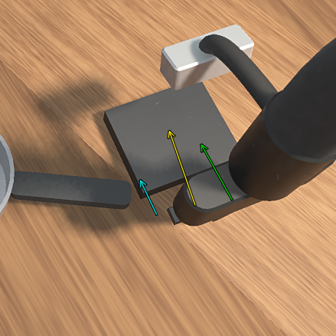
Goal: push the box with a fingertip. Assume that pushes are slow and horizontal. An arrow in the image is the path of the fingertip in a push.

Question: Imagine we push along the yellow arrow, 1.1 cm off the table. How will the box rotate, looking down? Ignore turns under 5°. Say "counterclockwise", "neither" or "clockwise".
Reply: neither
